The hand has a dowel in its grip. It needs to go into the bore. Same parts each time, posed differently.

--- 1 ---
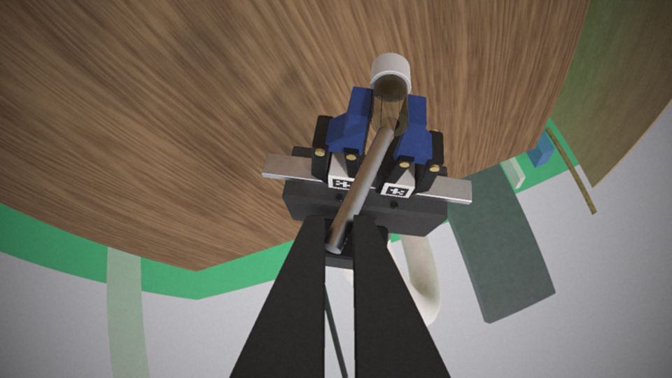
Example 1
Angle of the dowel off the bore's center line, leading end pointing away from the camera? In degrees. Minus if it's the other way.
3
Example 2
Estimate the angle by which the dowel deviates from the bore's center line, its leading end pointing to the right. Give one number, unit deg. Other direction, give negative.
16
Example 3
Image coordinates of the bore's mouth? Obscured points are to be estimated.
(389, 124)

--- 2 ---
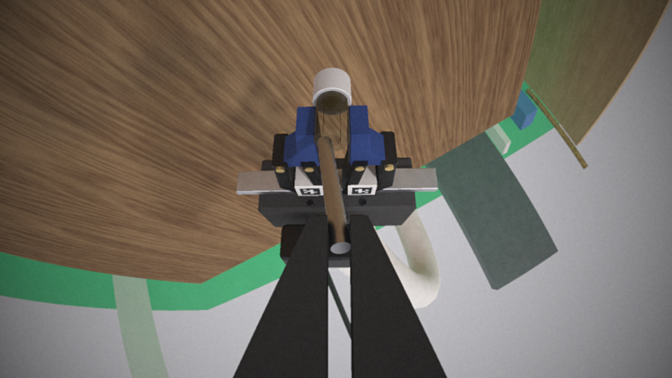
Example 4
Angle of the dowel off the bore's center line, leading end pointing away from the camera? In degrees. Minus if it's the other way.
16
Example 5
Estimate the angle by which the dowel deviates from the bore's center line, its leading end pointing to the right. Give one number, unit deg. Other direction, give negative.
-6
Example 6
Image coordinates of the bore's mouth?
(331, 140)

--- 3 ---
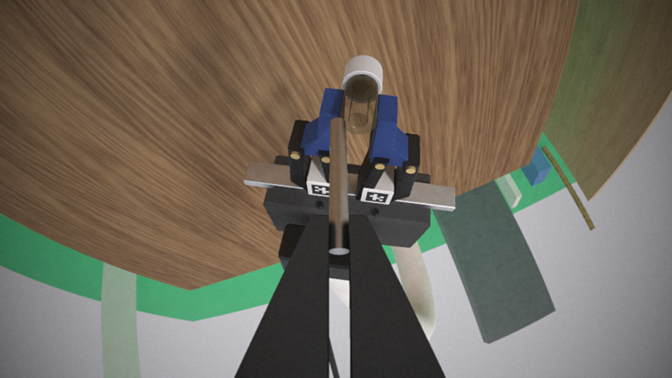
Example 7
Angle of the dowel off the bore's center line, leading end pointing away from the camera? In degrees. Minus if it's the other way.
-4
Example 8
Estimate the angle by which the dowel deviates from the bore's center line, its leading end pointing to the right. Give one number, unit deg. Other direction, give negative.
-8
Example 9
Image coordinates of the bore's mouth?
(357, 120)
